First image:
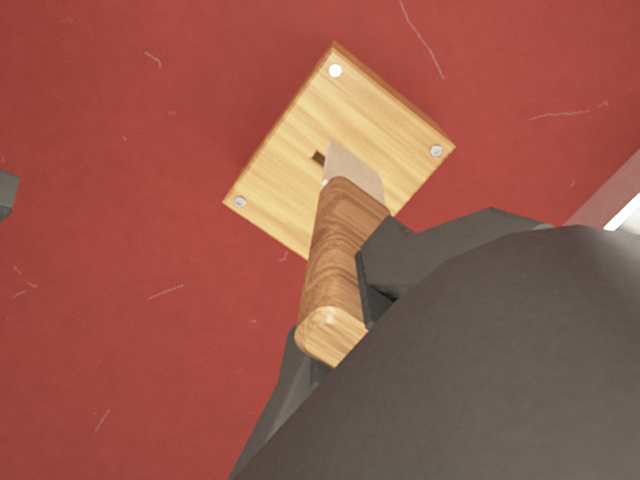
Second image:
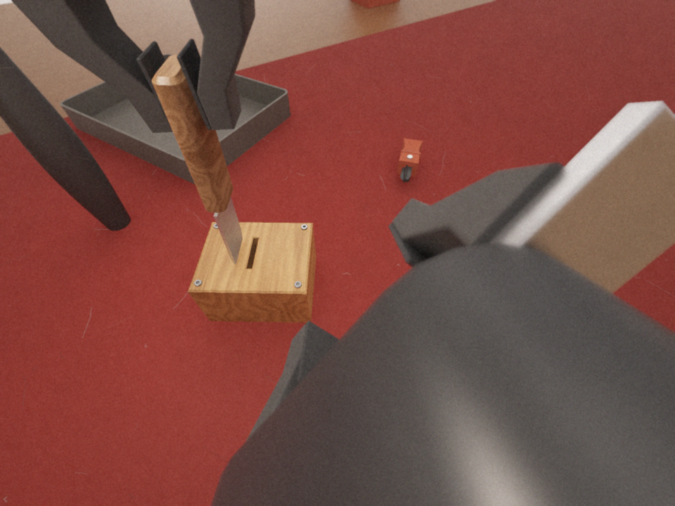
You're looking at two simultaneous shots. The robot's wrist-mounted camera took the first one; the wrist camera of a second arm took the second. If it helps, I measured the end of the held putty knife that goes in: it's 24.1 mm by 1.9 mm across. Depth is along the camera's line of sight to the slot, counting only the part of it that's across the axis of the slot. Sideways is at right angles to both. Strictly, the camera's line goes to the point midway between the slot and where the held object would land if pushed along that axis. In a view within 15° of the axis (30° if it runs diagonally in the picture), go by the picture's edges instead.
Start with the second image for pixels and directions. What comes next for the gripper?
Move the held putty knife 8 mm right and 4 mm closer to the camera. Then push it straight in.

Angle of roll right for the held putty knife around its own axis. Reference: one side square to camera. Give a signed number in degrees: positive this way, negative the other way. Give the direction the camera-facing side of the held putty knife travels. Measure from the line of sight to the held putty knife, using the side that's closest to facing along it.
-26.4
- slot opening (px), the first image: [340, 174]
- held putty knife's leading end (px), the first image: [355, 157]
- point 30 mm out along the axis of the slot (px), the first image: [340, 202]
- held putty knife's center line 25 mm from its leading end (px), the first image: [355, 179]
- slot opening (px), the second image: [252, 252]
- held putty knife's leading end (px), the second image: [238, 251]
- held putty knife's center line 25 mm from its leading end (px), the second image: [229, 226]
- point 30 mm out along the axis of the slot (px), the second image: [241, 222]
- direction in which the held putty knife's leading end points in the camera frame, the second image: [-0.04, 0.60, 0.80]
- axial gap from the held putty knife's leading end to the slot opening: 1 mm
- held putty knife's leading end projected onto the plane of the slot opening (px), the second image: [239, 252]
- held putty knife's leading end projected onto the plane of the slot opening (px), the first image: [355, 156]
